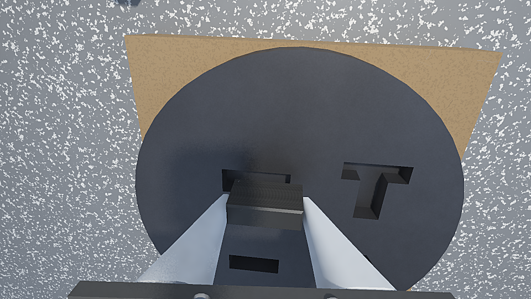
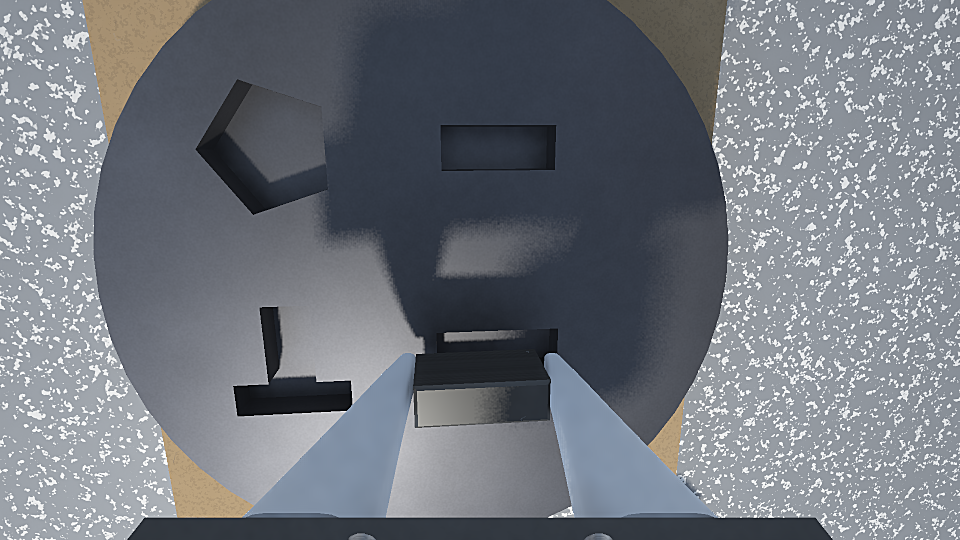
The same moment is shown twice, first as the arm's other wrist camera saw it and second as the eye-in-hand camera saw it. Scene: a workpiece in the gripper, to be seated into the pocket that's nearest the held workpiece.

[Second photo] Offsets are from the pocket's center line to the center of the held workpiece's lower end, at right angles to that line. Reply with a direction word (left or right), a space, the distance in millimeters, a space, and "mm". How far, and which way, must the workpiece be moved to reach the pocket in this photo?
right 7.7 mm
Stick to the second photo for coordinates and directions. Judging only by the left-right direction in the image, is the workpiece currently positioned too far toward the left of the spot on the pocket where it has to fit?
Yes
